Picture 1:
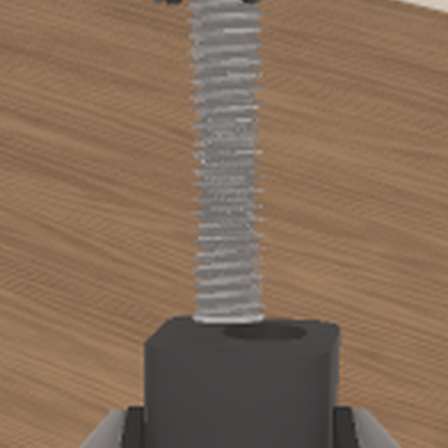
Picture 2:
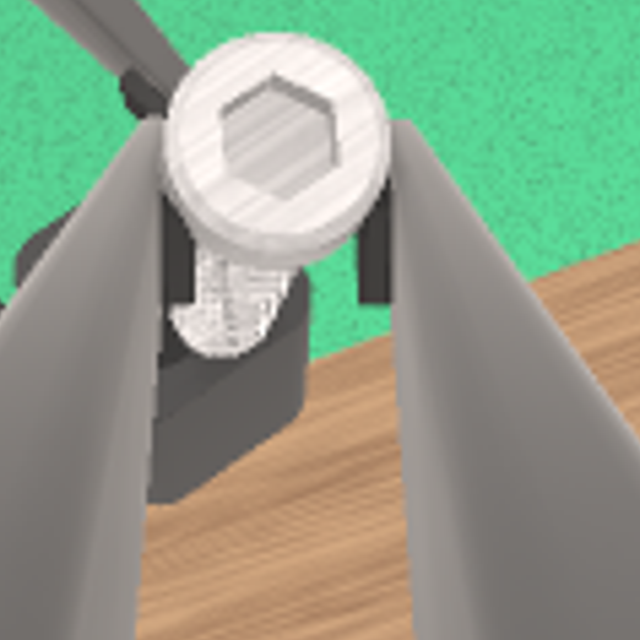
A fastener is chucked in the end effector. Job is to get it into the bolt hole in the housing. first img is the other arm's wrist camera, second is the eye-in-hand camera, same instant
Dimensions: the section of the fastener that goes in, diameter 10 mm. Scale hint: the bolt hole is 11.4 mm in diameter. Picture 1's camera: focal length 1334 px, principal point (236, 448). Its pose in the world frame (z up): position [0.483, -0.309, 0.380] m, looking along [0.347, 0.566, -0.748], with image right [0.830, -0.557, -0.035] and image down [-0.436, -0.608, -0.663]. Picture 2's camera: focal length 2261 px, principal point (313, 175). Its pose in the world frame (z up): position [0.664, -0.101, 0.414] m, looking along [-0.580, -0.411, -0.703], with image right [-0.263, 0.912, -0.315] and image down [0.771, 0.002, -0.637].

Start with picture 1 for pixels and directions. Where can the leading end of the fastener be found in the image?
(228, 320)
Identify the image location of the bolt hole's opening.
(264, 331)
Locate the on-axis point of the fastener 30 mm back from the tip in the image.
(226, 88)
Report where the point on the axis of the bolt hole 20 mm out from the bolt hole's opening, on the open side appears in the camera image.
(268, 176)
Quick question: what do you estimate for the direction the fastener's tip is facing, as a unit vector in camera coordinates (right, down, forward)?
[0.01, 0.98, 0.20]
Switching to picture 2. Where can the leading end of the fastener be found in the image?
(220, 307)
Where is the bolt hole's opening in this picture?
(152, 310)
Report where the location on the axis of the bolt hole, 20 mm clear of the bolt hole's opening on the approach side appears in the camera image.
(140, 256)
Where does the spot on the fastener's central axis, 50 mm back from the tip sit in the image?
(263, 184)
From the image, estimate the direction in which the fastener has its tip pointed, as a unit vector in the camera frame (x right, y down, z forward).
[-0.10, 0.24, 0.97]
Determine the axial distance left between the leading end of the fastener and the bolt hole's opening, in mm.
0.6 mm
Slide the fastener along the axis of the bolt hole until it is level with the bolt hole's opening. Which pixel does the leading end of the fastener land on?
(220, 308)
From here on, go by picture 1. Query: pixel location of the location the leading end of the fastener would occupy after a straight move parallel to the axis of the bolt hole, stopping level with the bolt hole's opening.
(228, 324)
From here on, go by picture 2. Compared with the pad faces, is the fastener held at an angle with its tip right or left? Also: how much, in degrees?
Left, 5°
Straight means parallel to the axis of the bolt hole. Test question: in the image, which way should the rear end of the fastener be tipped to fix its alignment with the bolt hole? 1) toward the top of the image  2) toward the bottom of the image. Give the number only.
1
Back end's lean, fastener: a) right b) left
a
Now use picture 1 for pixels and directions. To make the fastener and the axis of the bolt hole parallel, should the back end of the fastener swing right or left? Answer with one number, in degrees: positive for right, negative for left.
1
